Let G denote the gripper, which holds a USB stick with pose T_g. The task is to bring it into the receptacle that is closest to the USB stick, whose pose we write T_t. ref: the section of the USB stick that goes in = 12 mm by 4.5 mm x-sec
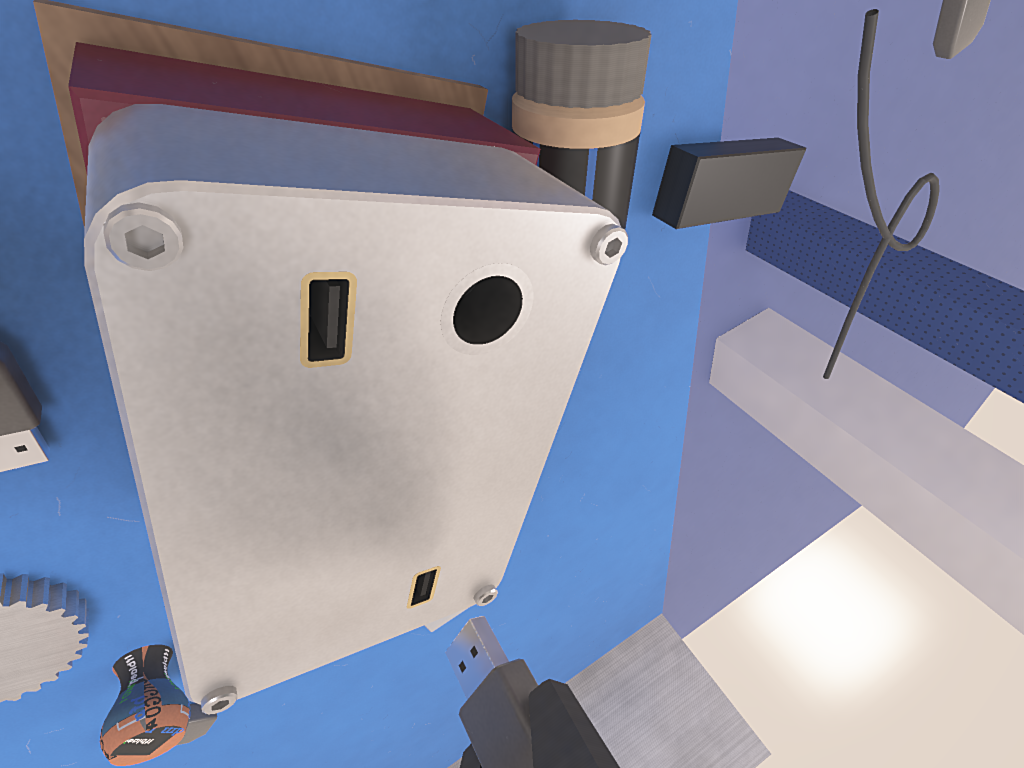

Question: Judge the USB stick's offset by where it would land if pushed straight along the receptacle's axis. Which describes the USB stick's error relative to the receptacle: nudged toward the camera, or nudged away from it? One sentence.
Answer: It's nudged away from the camera.
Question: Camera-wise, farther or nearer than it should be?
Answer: Farther
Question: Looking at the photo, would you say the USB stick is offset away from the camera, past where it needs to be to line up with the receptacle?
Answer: Yes
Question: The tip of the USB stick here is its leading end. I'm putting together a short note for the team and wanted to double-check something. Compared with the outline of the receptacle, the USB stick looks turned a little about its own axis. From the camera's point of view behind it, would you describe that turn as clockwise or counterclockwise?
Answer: Clockwise
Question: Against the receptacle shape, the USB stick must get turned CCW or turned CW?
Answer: CCW
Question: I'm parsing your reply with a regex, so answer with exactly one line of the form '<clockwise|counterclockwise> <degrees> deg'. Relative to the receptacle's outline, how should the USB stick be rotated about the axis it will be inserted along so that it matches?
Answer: counterclockwise 19 deg
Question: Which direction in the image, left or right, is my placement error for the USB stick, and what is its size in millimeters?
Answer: Right, 3.8 mm
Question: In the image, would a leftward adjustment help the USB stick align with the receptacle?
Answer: Yes
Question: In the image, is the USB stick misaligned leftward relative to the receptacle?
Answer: No
